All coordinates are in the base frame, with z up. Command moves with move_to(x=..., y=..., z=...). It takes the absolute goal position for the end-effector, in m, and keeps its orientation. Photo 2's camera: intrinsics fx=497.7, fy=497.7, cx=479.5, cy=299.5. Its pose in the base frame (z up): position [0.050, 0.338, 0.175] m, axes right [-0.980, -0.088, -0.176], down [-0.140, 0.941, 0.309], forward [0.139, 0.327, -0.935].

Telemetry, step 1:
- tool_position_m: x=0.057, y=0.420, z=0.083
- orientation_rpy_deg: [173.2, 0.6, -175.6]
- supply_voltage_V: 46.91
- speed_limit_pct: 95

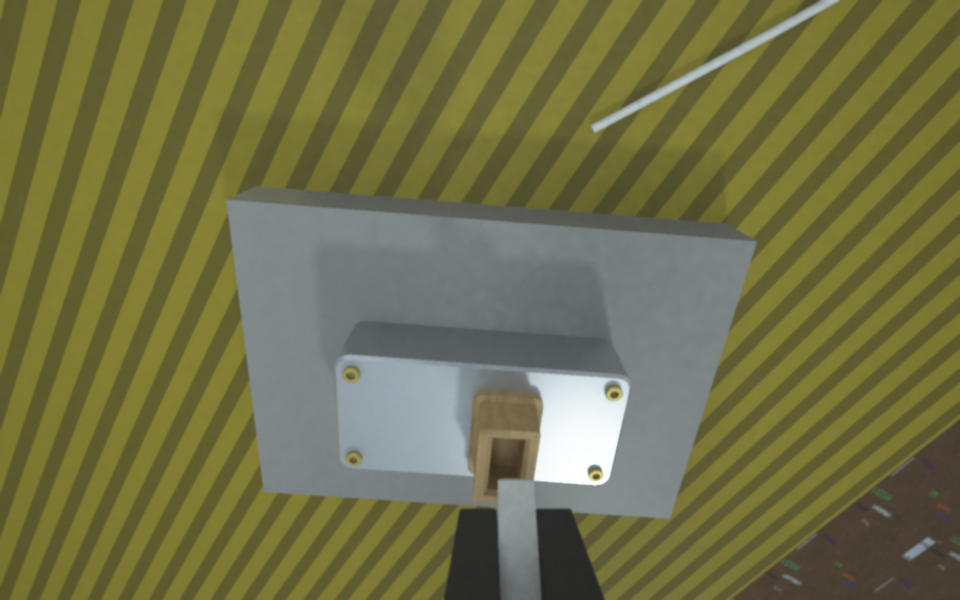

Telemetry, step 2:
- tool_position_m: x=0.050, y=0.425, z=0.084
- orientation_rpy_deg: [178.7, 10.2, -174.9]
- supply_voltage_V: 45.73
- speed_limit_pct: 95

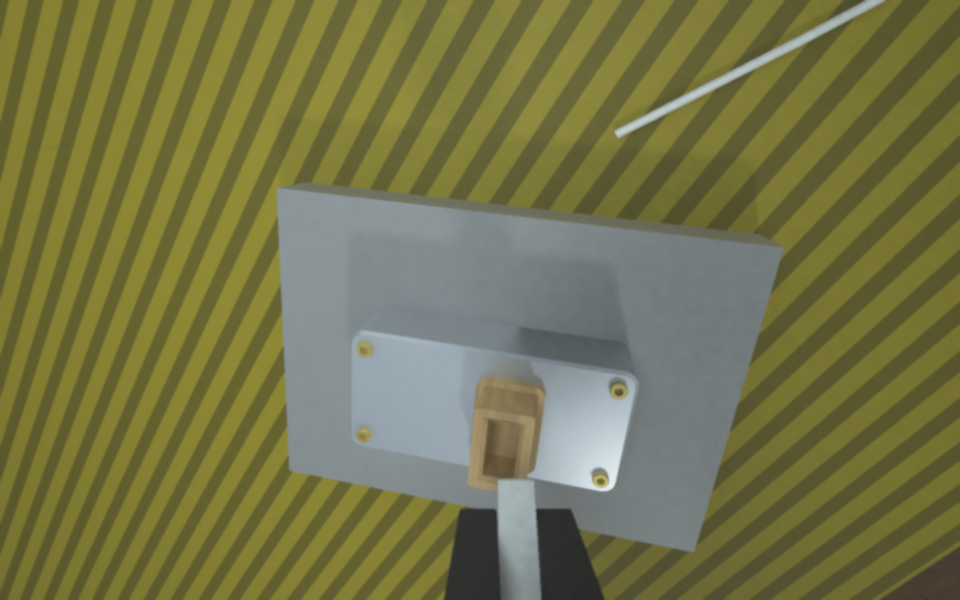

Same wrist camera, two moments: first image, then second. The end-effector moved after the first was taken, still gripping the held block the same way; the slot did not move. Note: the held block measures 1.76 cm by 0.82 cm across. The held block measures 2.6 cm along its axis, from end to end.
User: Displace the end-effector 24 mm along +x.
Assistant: move_to(x=0.074, y=0.425, z=0.084)
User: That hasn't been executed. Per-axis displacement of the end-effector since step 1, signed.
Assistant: x=-0.007, y=0.005, z=0.001
